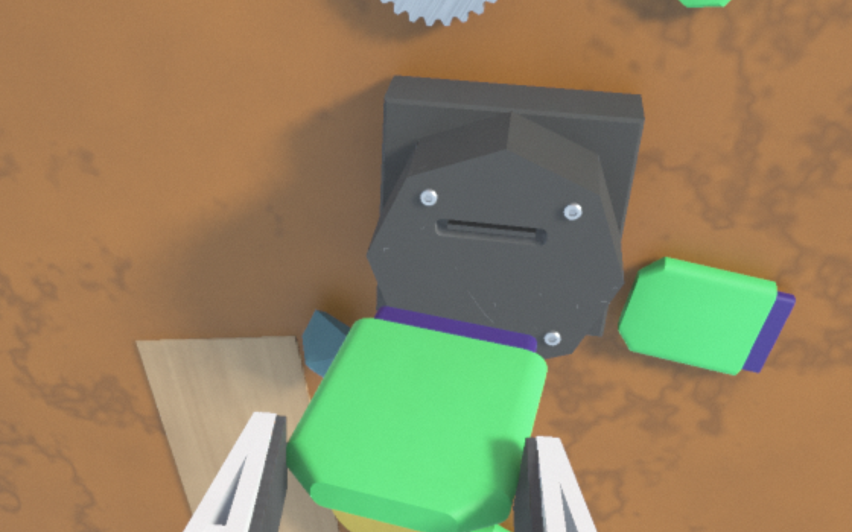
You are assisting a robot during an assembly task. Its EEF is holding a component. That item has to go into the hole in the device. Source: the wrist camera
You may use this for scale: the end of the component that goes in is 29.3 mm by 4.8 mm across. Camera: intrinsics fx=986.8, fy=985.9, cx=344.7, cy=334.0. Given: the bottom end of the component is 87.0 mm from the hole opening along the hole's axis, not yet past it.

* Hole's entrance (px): (490, 232)
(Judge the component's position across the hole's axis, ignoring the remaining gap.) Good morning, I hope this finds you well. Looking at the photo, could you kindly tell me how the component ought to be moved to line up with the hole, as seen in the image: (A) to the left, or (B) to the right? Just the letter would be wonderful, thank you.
B
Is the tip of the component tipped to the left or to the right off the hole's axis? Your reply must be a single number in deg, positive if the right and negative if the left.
7
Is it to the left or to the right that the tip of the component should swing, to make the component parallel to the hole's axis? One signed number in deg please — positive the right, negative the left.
-7
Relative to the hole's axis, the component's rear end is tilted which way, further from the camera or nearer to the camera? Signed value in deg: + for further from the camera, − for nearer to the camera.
1
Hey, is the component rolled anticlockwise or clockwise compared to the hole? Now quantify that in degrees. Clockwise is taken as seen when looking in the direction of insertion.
Clockwise, 1°
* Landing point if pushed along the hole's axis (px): (489, 140)
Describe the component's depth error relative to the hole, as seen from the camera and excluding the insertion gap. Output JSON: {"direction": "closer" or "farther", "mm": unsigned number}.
{"direction": "closer", "mm": 25.6}
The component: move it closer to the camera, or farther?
Farther
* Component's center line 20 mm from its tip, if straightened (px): (443, 397)
